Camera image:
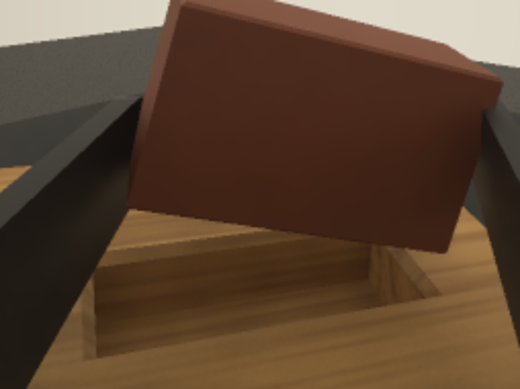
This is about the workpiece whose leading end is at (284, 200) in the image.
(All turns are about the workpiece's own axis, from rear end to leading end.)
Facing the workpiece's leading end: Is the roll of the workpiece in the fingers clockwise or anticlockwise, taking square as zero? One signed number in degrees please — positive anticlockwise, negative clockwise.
-17
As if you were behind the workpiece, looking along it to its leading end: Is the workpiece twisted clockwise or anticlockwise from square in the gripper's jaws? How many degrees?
anticlockwise, 17 degrees
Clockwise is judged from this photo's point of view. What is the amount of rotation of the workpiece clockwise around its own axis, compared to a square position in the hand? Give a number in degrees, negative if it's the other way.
-17
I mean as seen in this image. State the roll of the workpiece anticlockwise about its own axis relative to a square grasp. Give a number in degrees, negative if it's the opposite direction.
+17
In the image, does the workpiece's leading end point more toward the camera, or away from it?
away
